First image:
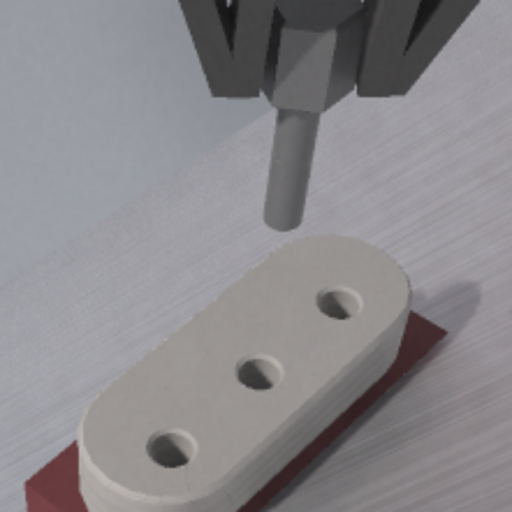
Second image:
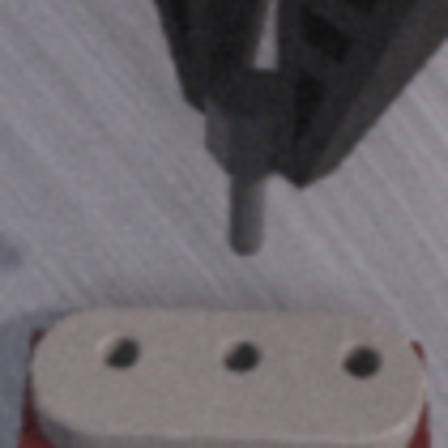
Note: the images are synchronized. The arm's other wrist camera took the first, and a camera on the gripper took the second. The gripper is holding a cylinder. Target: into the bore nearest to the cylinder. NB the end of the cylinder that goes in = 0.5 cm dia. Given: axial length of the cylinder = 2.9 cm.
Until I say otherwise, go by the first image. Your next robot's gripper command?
It's lined up and straight, so slide it straight in.
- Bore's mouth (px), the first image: [259, 371]
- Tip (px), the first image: [281, 221]
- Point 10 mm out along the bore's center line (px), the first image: [267, 322]
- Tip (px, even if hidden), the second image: [245, 245]
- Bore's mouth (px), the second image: [239, 354]
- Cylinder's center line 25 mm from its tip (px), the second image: [250, 117]
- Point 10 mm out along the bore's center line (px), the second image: [241, 318]
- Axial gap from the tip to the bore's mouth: 27.8 mm
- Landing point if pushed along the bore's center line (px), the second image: [240, 354]
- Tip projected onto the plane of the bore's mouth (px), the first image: [258, 371]
